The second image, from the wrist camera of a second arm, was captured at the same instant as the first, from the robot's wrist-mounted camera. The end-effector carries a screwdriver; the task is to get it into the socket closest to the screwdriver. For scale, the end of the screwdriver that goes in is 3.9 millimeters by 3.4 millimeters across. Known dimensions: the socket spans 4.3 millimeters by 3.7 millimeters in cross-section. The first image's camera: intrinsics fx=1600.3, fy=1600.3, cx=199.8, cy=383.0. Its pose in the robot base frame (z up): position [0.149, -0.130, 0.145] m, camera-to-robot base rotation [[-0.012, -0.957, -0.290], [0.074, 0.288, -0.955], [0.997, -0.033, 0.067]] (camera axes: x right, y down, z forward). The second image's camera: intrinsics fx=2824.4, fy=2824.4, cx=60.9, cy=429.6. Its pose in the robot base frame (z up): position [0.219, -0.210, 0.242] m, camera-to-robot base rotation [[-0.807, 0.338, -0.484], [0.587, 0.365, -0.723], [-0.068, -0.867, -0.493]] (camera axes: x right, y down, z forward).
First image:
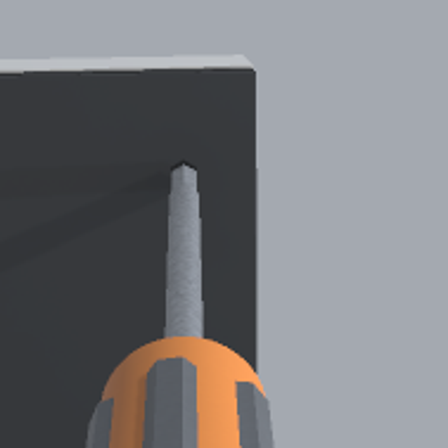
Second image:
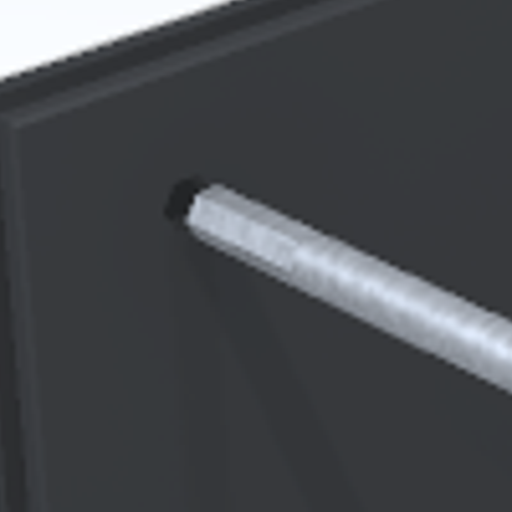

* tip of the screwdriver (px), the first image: (184, 178)
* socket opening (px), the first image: (183, 175)
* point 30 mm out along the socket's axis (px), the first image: (199, 215)
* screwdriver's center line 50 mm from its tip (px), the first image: (184, 300)
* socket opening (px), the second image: (187, 203)
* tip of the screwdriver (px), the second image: (205, 210)
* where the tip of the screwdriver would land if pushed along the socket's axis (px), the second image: (189, 202)
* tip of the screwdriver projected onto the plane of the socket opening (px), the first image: (183, 175)
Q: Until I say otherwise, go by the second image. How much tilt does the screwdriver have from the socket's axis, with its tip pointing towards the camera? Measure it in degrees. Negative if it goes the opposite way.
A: 7
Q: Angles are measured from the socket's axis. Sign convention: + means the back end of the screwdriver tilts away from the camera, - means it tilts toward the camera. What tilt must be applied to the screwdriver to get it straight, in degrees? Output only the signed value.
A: -7
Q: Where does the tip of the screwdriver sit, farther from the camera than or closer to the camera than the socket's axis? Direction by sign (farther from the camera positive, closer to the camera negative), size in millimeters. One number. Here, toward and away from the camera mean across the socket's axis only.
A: 0.1
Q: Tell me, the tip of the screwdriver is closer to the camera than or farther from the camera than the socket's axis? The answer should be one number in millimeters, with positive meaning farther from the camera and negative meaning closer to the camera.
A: 0.1
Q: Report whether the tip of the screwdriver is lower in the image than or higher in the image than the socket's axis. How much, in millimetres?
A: higher, 0.1 mm
